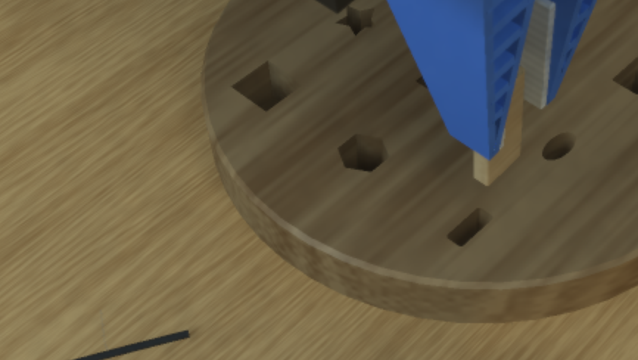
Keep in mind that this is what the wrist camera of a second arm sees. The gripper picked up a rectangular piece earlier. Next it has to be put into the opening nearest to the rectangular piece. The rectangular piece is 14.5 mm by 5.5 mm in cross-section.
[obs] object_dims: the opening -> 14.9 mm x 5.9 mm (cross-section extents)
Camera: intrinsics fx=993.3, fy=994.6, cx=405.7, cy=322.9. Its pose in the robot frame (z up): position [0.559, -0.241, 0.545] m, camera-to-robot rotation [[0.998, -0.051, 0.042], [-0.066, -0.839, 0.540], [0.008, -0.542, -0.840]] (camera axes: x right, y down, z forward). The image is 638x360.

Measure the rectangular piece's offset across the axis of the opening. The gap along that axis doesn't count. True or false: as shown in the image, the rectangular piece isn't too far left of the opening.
True
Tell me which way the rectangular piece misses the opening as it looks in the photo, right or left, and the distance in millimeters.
Right, 6 millimeters
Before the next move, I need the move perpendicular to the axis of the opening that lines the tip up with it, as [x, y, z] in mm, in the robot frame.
[-6.7, -5.1, 0.0]
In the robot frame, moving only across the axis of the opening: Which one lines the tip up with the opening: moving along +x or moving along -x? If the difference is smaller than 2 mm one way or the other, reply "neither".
-x
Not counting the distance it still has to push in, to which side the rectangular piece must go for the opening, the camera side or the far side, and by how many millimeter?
To the camera side, 6 mm.
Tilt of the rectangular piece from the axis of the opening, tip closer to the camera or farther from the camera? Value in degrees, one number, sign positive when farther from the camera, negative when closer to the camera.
+4.5
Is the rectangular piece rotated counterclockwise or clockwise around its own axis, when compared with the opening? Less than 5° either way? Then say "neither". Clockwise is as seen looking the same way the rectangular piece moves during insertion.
neither
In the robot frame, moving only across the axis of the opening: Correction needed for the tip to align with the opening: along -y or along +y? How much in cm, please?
-y, 0.5 cm
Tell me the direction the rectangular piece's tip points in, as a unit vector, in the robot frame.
[0.08, 0.07, -0.99]
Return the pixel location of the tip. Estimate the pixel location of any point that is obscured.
(497, 166)
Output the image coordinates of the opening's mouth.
(470, 226)
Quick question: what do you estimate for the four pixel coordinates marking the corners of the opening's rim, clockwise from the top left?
(445, 236), (478, 206), (494, 217), (461, 247)
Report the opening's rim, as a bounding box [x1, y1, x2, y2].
[445, 206, 494, 247]
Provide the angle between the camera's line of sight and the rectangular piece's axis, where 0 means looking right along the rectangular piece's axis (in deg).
37.7°
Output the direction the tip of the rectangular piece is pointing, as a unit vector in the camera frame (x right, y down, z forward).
[0.06, 0.48, 0.87]
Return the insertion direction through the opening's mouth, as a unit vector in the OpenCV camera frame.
[-0.01, 0.54, 0.84]
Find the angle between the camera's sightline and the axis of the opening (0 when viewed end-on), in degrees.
38.6°
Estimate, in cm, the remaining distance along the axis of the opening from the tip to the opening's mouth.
2.0 cm
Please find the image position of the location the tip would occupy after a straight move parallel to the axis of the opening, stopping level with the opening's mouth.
(491, 211)
